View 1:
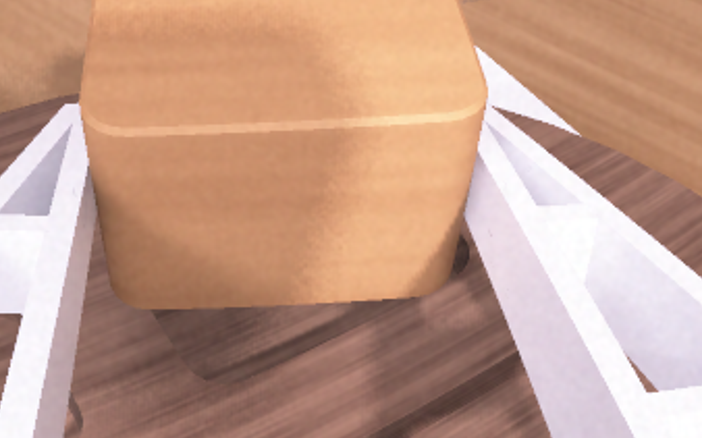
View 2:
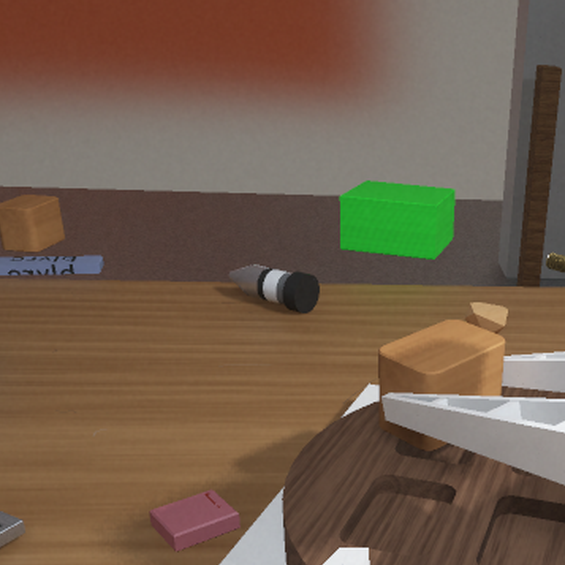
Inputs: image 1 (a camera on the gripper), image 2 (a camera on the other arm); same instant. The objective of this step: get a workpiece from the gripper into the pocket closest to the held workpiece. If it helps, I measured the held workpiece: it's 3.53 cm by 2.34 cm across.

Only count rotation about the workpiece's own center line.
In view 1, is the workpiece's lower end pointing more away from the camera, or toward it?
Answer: away

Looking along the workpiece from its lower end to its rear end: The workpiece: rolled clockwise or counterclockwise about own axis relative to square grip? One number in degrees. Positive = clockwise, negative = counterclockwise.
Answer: 0.0
